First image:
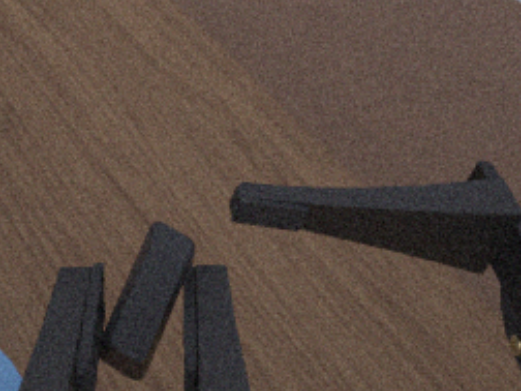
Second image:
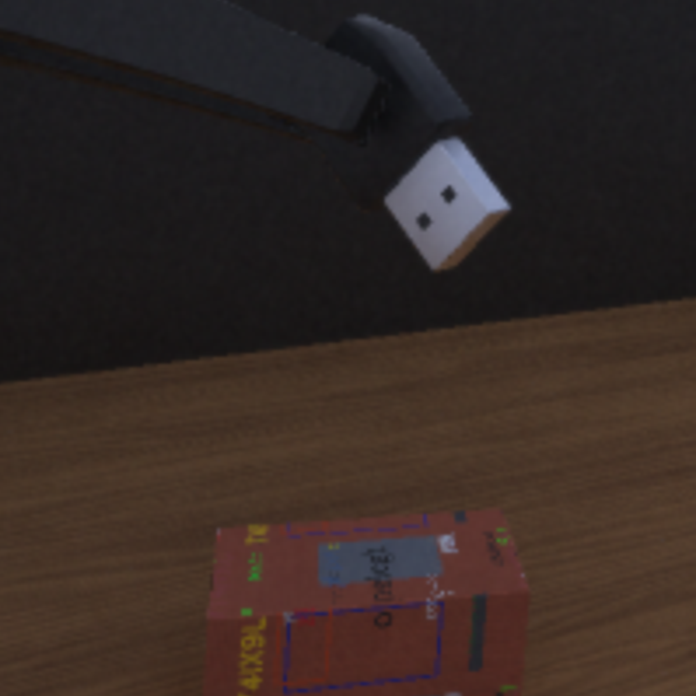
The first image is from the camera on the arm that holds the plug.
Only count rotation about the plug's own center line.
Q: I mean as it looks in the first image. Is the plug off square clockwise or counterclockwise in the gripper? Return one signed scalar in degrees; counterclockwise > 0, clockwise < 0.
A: -26.9
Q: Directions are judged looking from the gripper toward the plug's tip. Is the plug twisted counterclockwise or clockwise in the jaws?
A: clockwise
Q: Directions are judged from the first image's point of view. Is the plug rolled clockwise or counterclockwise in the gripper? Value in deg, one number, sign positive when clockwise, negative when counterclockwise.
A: 26.9
